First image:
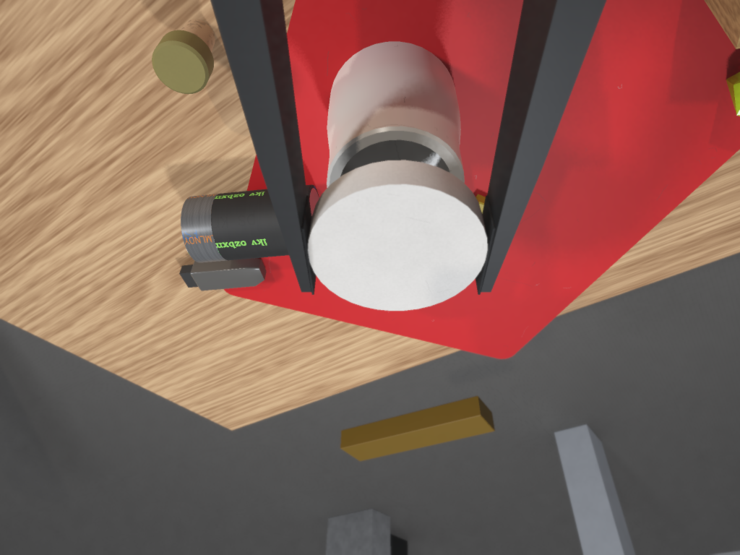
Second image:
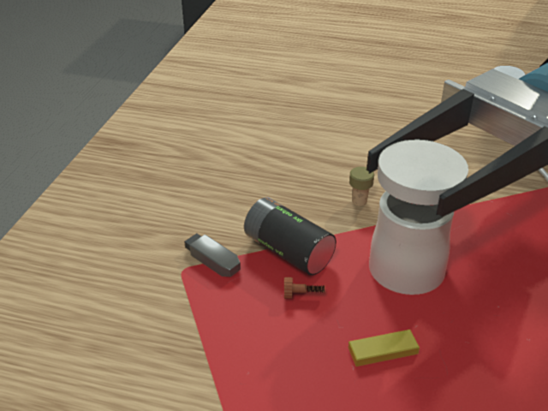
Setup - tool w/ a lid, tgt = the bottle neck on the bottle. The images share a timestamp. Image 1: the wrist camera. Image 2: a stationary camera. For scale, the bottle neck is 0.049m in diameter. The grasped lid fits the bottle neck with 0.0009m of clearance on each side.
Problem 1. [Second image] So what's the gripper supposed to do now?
It's lined up and straight, so push it straight on.
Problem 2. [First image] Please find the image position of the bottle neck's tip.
(395, 189)
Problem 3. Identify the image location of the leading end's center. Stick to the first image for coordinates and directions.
(396, 231)
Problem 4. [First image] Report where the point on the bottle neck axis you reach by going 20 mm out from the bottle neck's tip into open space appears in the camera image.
(396, 227)
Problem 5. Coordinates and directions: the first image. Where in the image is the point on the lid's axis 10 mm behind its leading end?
(397, 252)
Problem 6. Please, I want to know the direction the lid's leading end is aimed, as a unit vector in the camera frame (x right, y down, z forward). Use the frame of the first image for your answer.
[0.00, -0.75, 0.66]
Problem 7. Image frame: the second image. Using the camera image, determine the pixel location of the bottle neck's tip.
(417, 204)
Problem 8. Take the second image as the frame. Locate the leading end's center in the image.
(420, 178)
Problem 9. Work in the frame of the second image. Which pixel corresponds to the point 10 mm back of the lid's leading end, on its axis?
(422, 165)
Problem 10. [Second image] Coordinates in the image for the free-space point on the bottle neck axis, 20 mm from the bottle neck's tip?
(420, 180)
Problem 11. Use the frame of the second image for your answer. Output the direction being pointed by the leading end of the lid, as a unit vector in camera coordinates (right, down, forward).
[0.00, 0.79, 0.62]
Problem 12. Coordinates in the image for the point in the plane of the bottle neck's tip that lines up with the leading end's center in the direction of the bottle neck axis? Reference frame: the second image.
(416, 204)
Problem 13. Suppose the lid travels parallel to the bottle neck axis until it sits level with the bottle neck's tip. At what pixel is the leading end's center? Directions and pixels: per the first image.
(395, 189)
